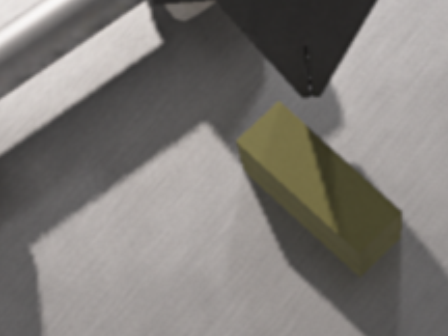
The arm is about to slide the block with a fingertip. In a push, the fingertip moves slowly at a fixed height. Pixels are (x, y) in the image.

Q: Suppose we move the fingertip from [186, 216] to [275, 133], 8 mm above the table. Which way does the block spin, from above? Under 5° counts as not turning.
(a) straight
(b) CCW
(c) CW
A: c
